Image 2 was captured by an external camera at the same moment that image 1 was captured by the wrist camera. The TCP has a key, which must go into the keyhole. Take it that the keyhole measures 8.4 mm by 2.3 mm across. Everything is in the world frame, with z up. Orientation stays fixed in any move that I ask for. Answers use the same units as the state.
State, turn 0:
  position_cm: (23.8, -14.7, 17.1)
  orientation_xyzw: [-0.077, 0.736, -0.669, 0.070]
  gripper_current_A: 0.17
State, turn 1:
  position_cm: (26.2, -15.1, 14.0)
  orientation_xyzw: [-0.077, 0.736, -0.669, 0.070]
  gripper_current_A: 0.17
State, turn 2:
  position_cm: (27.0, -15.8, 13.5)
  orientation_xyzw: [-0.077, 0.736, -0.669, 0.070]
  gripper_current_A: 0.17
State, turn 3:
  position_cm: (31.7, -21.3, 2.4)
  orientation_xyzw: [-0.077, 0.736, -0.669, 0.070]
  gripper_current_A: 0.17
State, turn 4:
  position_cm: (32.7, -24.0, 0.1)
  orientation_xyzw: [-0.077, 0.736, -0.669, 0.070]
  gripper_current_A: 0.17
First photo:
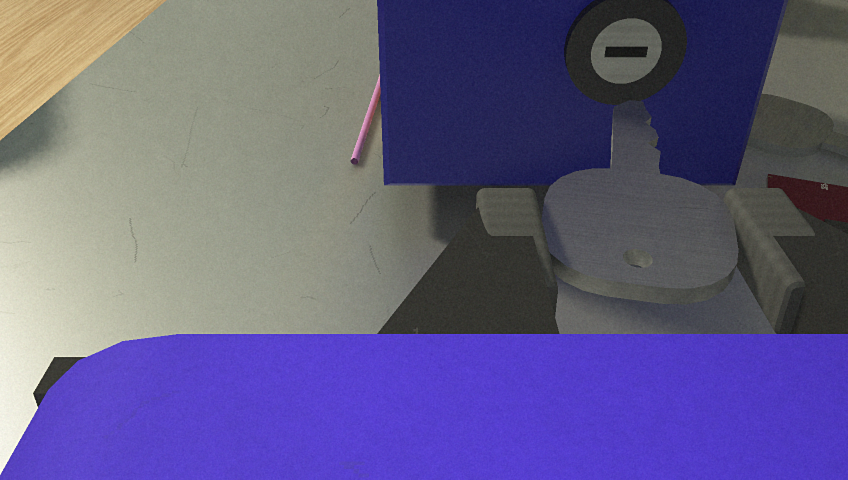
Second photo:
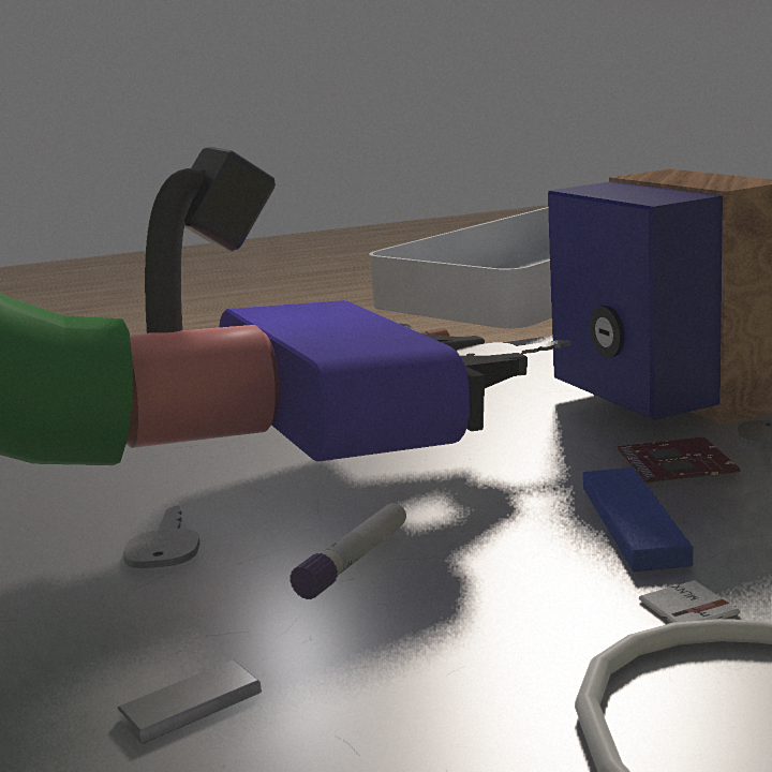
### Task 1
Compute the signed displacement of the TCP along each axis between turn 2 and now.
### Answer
(5.7, -8.2, -13.4)
